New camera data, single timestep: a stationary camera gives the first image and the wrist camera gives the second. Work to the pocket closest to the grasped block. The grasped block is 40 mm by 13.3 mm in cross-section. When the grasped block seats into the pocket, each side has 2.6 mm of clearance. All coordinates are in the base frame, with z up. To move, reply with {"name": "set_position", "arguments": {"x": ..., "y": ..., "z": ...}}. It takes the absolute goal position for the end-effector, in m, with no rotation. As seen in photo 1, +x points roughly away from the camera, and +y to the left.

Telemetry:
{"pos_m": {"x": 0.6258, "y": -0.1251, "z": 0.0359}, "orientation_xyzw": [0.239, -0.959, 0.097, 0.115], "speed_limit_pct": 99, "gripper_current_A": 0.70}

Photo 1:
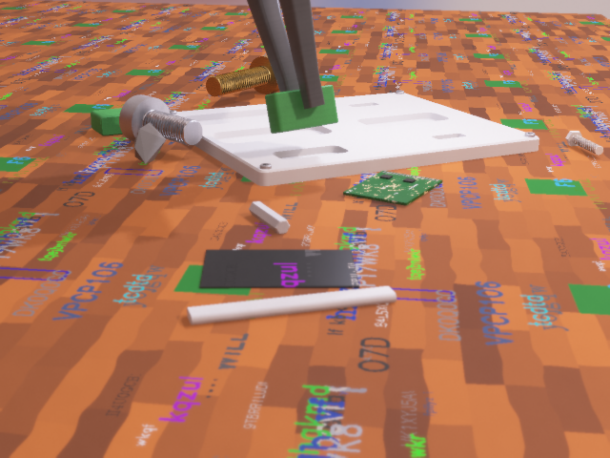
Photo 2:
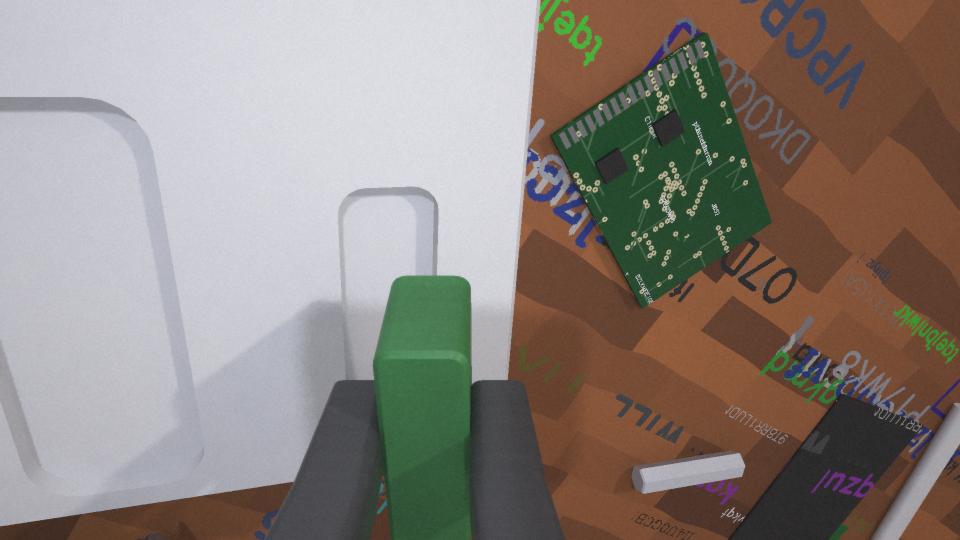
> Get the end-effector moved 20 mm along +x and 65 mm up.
{"name": "set_position", "arguments": {"x": 0.6458, "y": -0.1251, "z": 0.1009}}
